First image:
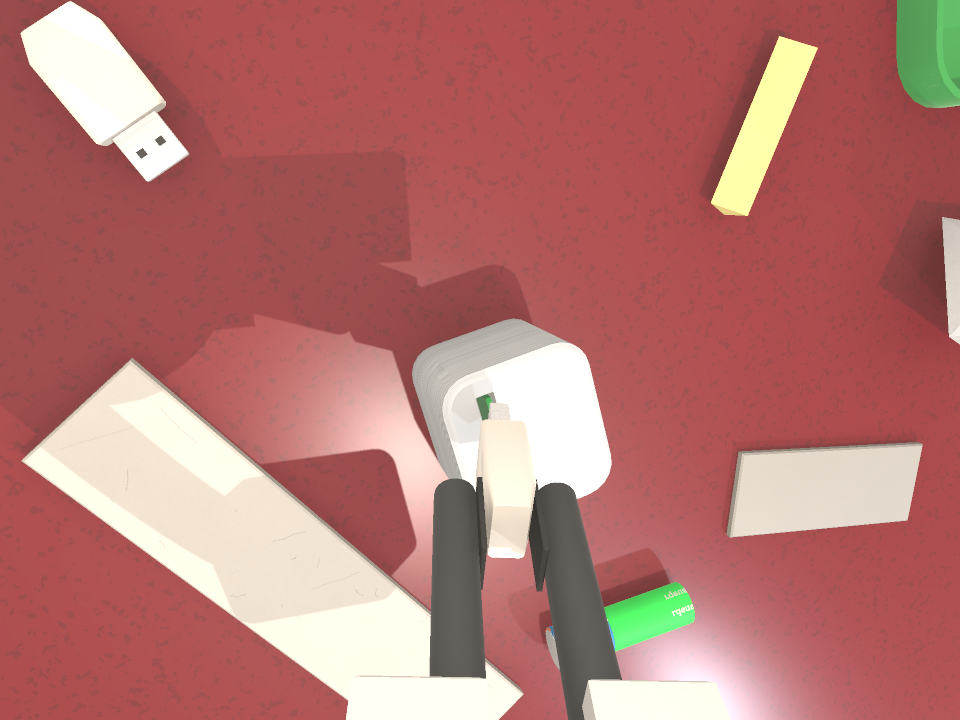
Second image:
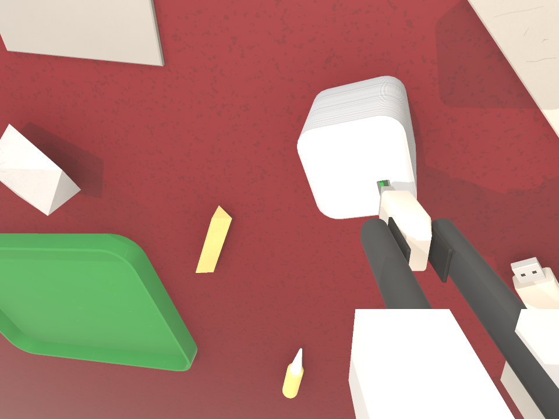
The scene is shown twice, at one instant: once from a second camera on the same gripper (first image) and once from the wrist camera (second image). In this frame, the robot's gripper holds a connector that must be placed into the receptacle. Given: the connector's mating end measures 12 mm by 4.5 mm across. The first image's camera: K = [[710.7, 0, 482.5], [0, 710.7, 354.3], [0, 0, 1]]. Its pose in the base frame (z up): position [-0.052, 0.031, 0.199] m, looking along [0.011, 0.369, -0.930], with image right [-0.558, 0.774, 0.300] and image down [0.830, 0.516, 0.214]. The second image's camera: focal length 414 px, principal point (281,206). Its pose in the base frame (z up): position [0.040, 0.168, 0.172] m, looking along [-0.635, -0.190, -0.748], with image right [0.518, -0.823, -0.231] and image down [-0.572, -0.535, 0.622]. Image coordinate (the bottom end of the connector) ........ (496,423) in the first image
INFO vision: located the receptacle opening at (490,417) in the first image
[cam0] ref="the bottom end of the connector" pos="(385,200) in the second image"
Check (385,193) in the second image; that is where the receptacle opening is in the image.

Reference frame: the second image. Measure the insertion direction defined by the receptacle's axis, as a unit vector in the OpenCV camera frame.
[0.23, -0.62, 0.75]
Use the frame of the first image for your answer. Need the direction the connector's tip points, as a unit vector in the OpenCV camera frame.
[-0.05, -0.47, 0.88]
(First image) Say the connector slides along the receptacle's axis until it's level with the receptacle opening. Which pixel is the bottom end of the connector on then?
(490,417)
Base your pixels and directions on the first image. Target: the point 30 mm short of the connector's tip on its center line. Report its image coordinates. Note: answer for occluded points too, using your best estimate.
(505,503)
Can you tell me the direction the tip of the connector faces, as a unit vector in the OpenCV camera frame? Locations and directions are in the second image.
[-0.01, -0.41, 0.91]
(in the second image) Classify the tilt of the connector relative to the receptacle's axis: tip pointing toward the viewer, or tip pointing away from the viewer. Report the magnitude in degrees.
away, 15 degrees
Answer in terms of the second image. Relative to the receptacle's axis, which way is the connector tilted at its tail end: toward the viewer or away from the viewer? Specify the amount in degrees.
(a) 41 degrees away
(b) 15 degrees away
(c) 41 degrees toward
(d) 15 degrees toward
d
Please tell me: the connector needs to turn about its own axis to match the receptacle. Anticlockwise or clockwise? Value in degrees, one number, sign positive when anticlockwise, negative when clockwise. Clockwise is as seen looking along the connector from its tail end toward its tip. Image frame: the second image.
18
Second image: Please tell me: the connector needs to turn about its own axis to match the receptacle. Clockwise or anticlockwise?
anticlockwise
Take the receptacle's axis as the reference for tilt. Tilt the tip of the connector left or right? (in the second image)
Right
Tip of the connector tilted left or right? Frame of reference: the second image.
Left
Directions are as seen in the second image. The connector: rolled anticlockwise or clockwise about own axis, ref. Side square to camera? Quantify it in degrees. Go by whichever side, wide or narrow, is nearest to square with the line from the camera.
clockwise, 34 degrees
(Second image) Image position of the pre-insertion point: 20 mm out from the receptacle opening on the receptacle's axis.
(383,226)
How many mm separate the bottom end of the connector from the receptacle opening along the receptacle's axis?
4.8 mm
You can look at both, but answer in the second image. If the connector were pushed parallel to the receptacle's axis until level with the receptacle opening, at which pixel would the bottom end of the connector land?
(386,193)
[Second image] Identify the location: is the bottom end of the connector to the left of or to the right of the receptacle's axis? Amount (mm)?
right, 0.1 mm
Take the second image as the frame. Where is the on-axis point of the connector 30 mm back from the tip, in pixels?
(408,238)
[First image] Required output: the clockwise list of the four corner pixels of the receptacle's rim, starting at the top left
(475,398), (493,391), (506,435), (488,442)
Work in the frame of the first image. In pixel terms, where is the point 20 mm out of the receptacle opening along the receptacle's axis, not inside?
(518,443)
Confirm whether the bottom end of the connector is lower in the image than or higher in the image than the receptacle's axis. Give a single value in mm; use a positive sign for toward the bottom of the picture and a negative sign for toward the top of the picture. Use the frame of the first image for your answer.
0.1
